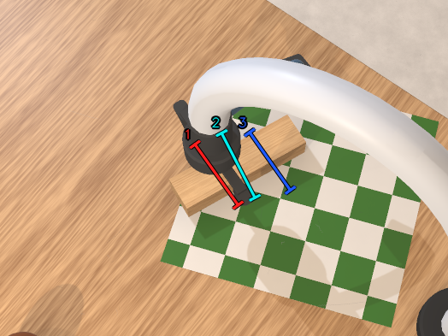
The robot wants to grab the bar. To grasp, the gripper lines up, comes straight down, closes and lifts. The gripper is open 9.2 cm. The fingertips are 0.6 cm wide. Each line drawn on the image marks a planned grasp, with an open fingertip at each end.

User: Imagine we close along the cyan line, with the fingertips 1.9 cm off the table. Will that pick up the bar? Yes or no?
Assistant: Yes
